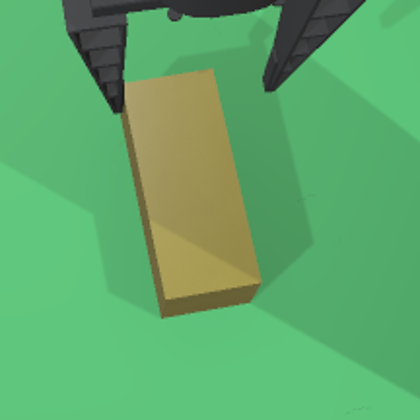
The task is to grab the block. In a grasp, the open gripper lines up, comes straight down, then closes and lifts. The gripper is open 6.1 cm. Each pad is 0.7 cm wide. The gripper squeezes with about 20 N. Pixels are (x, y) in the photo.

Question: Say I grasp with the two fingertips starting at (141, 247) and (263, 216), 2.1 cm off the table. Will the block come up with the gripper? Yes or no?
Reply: Yes
